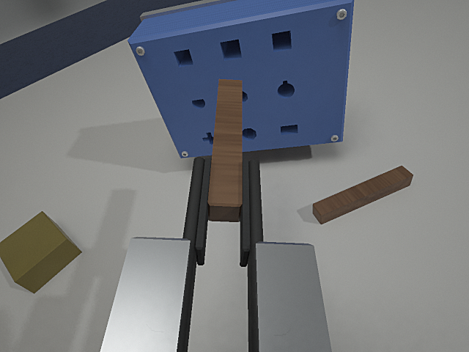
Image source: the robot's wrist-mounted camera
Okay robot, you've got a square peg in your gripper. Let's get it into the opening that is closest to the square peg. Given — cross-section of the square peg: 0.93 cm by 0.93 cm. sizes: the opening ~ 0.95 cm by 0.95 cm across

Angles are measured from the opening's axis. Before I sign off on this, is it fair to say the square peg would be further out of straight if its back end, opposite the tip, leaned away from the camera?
Yes
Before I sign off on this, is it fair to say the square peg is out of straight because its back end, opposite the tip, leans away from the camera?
Yes
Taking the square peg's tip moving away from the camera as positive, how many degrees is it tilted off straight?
-3°
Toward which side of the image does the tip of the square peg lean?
Left
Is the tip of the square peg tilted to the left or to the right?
The tip is tilted to the left.
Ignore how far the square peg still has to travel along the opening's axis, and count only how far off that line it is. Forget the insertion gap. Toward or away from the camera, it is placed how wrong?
Too much toward the camera
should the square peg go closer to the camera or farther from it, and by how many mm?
farther from the camera, 1.2 mm
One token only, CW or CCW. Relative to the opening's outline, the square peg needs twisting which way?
CCW
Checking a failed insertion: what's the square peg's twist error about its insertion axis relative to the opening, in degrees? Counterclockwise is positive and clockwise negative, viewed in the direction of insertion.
-15°
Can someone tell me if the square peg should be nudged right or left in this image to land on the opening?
It should be nudged left.
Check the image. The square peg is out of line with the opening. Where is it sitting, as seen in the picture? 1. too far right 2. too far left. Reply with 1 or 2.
1
